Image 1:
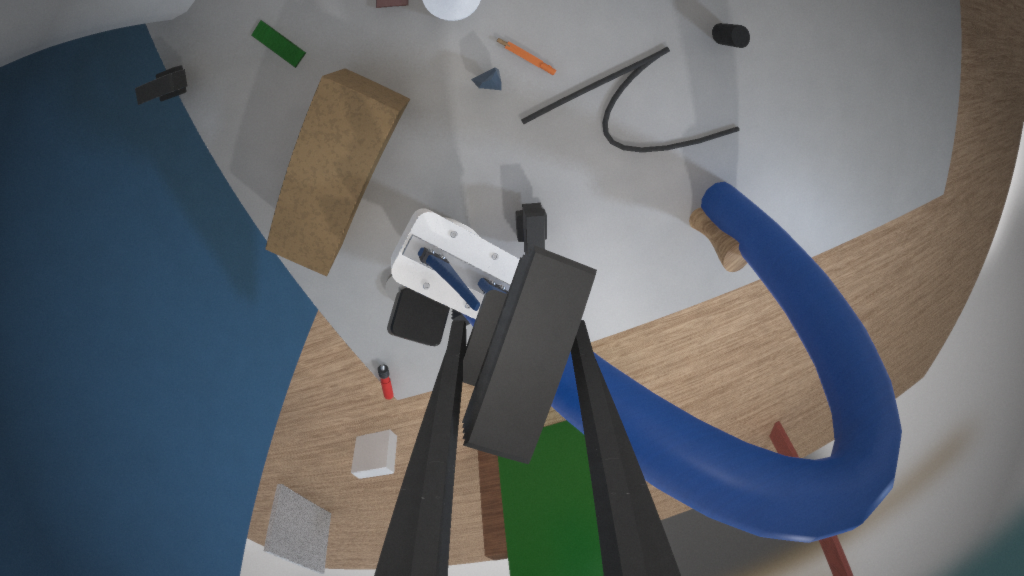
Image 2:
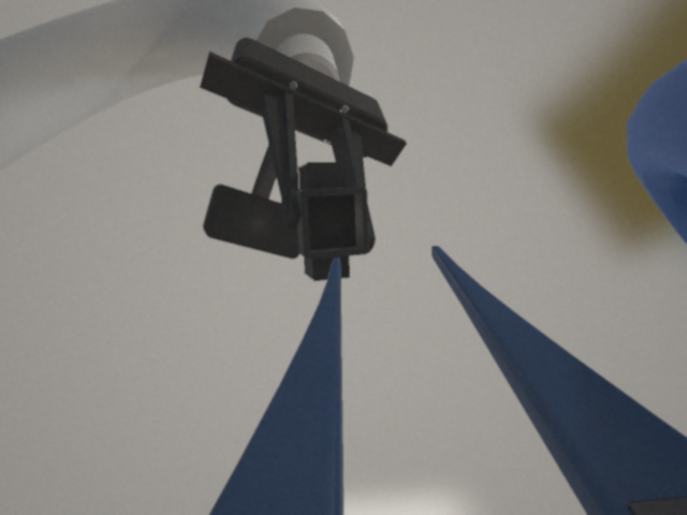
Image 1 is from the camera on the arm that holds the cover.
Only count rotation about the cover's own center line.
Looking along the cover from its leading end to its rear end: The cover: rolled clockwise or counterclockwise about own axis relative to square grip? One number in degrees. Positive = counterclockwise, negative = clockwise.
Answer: 20
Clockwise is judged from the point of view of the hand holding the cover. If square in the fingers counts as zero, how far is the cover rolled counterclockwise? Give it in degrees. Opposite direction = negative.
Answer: -20
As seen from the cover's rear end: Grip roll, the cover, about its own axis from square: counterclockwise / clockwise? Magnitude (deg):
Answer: clockwise, 20°
